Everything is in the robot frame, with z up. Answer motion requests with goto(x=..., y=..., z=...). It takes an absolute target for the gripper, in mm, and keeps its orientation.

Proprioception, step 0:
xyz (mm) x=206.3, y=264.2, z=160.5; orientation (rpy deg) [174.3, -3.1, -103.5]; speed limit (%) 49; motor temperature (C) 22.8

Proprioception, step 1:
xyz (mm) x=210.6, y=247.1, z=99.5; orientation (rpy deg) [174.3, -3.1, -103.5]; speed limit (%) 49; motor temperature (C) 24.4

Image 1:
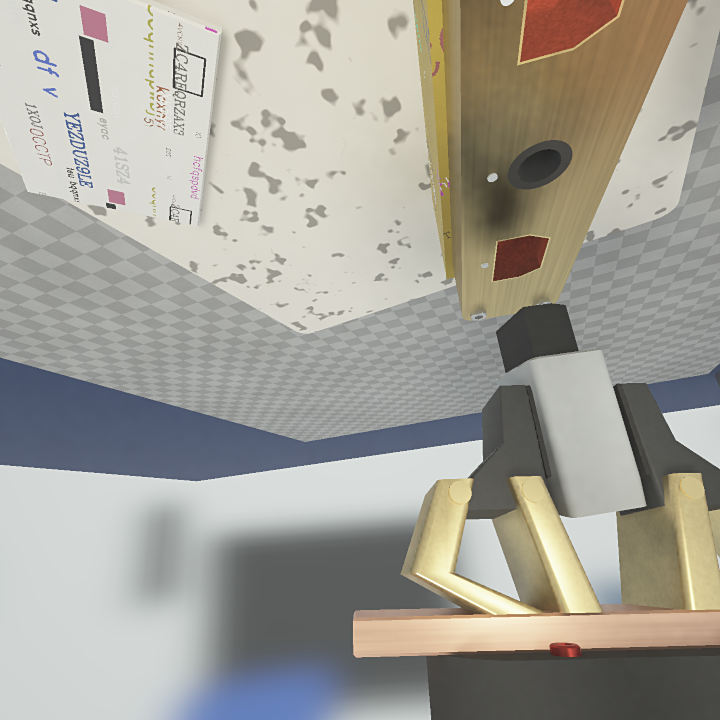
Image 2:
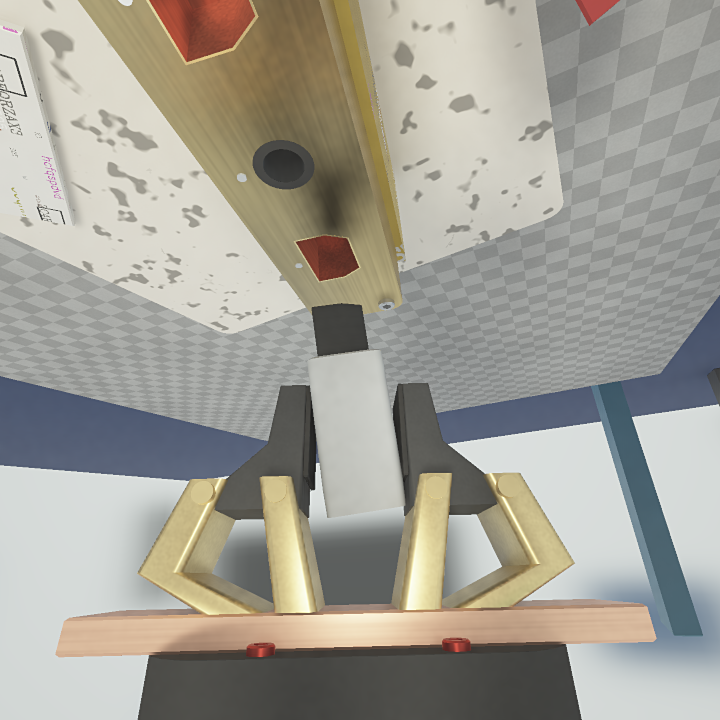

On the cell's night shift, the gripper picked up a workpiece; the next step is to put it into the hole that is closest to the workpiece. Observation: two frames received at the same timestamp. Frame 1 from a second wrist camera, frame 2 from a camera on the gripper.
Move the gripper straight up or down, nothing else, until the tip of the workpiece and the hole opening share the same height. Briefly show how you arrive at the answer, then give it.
Now at x=210.6, y=247.1, z=99.5
Move by x=0.0, y=0.0, z=-16.4
x: 210.6 + 0.0 = 210.6
y: 247.1 + 0.0 = 247.1
z: 99.5 - 16.4 = 83.1
Answer: goto(x=210.6, y=247.1, z=83.1)
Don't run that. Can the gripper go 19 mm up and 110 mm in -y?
goto(x=210.6, y=137.1, z=118.5)
